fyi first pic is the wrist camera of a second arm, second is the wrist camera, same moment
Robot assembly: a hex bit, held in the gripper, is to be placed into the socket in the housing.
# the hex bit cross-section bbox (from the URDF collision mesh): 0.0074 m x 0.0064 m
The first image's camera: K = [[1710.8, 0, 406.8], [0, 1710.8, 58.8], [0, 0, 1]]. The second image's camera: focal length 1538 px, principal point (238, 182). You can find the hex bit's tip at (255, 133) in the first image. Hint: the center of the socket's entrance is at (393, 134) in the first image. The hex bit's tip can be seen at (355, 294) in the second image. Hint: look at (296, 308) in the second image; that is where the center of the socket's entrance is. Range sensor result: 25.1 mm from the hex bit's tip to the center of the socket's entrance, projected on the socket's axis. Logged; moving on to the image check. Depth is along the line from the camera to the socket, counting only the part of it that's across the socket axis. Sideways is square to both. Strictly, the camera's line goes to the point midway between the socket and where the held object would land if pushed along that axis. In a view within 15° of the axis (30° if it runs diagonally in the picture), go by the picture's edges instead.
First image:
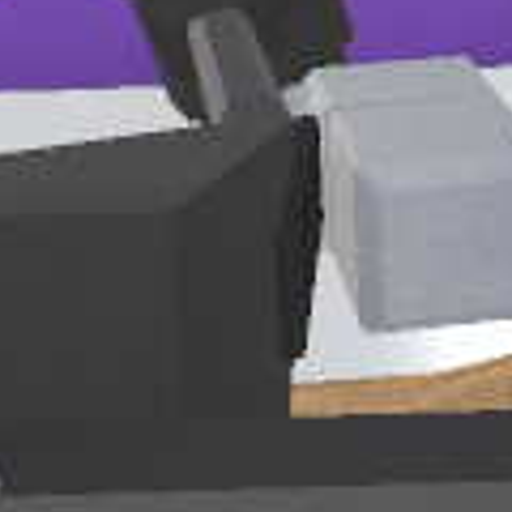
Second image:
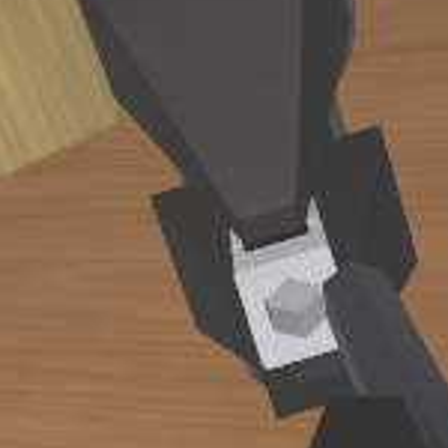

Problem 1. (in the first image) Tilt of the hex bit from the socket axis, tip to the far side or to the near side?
near side
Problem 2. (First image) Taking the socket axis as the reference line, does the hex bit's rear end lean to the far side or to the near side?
far side
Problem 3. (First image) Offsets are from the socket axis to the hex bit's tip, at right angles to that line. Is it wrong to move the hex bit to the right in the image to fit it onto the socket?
No
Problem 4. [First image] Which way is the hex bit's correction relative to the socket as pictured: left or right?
Right
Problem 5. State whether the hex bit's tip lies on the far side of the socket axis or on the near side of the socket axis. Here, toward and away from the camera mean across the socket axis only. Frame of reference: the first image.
far side
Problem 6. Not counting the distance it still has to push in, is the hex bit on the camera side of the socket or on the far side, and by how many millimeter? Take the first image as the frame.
On the far side, 4 mm.
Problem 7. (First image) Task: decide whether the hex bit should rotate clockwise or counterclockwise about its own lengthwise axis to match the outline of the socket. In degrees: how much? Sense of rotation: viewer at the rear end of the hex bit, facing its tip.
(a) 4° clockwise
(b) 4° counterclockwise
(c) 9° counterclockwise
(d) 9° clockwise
c
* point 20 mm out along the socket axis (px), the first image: (354, 67)
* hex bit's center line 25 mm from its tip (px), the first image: (234, 72)
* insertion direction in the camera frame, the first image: [0.18, 0.25, -0.95]
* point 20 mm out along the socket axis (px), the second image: (309, 372)
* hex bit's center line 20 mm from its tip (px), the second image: (389, 365)
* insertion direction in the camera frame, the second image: [-0.04, -0.25, 0.97]
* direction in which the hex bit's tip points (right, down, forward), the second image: [-0.07, -0.24, 0.97]
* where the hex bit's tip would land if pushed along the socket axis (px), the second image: (331, 223)
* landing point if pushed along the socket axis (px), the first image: (285, 229)
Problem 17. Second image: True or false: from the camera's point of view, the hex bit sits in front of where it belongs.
True
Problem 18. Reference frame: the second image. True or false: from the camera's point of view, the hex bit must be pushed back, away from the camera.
True
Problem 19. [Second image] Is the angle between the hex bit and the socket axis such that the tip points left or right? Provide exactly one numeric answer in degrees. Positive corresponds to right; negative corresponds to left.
-2
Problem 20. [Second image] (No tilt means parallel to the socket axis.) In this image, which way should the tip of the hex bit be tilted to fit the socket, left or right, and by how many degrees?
Right, 2 degrees
